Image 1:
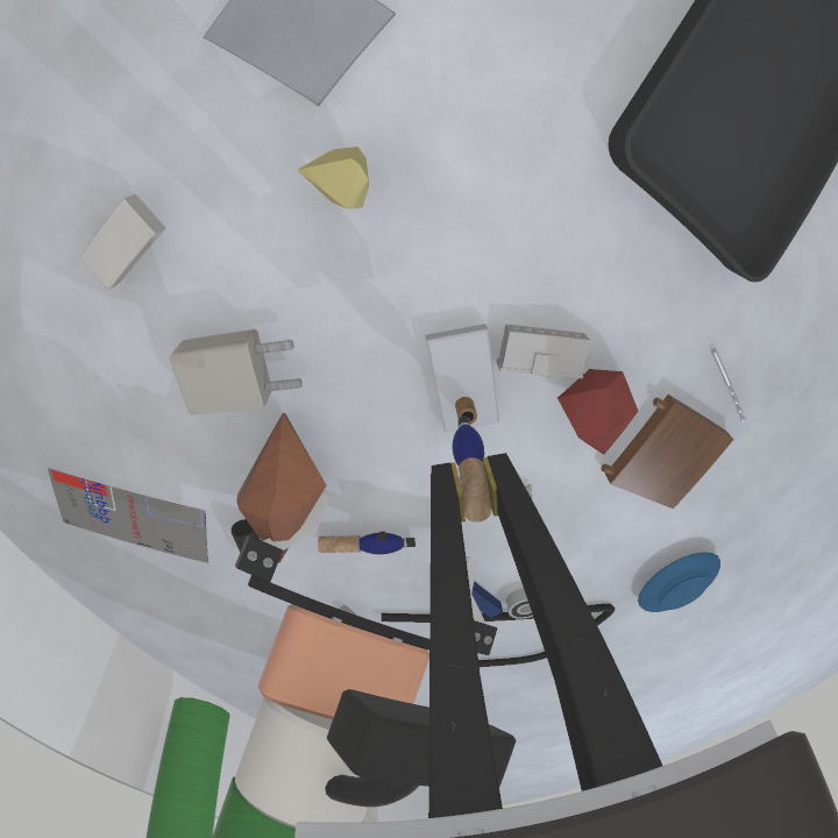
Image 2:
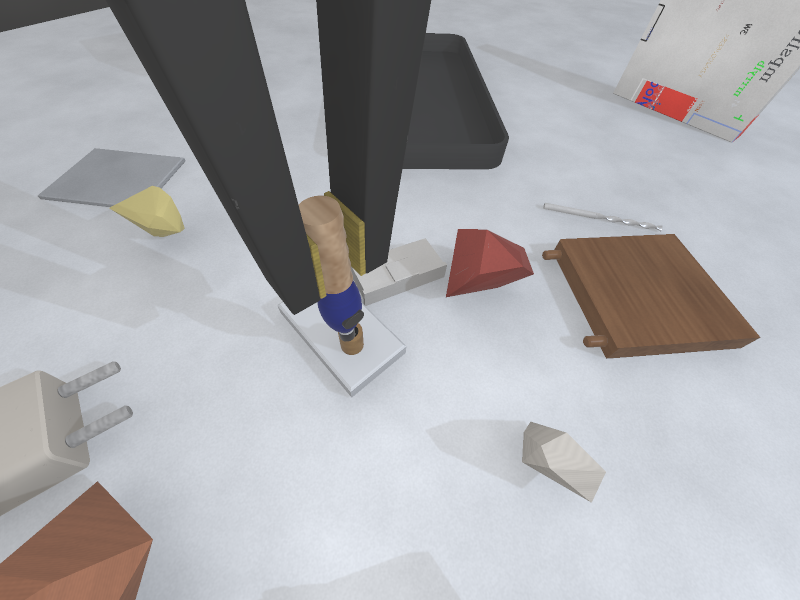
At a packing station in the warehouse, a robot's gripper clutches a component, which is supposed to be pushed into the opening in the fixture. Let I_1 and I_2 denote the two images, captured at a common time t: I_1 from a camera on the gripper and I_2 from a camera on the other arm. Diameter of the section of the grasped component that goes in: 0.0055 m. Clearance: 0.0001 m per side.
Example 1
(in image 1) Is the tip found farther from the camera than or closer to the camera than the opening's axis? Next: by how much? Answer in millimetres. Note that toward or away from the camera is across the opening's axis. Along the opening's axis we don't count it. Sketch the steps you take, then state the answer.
Image 1: tip at (463, 421), opening at (467, 416)
Image 2: tip at (347, 334), opening at (350, 331)
Let g be the gap along the axis, d the offset away from image 1's camera, and s the offset to the right in image 1
s ≈ -2.0 mm
In image 1 it looks 1.4 mm out along the axis: 0.57 g + 0.82 d + 0.01 s = 1.4
In image 2 it looks -1.1 mm out along the axis: 0.51 g - 0.71 d + 0.49 s = -1.1
Solving: g = 1.1 mm, d = 1.0 mm
So: 1.0 mm farther
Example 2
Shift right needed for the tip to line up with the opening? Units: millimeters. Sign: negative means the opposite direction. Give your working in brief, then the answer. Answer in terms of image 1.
Tip at (463, 421), opening at (467, 416)
Gap along the axis ≈ 1.1 mm
Pushed straight in, it lands at (463, 419)
Its miss has a component of 4.6 px left
Scale that way ≈ 2.25 px/mm
Offset = 4.6 / 2.25 = 2.0 mm
So: 2.0
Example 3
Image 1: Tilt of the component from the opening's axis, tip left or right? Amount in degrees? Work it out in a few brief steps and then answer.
Tip at (463, 421)
50 mm back along its center line: (475, 499)
If it were straight, that would be at (481, 498)
The difference has a component of 5.5 px left
At about 2.78 px/mm, that's 5.5 / 2.78 = 2.0 mm
Its tail end leans asin(2.0 / 50) = 2° that way, so its tip points right
So: 2° right
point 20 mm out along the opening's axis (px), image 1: (474, 443)
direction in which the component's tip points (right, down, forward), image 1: [0.00, -0.55, 0.83]
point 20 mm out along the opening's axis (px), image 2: (345, 298)
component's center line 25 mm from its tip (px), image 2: (337, 294)
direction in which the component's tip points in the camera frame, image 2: [0.00, 0.58, 0.82]
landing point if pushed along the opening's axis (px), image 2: (347, 336)
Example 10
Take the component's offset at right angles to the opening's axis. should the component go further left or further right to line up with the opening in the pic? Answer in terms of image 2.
further right
